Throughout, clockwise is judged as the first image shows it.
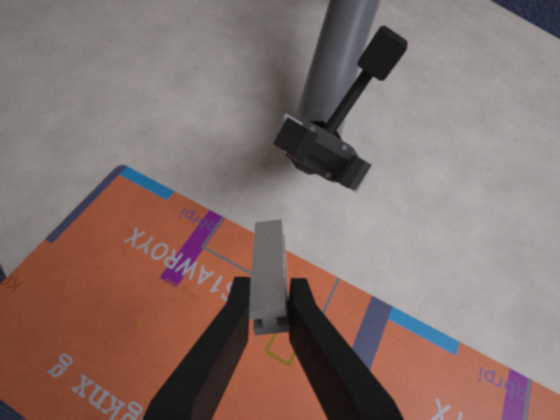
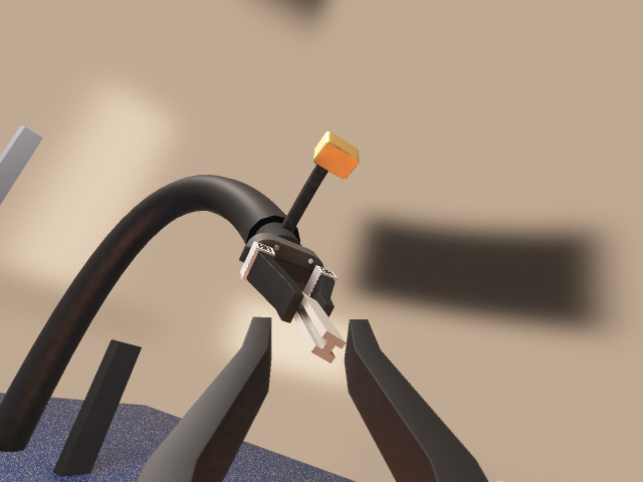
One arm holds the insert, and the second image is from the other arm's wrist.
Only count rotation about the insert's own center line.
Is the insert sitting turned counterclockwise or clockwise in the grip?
counterclockwise
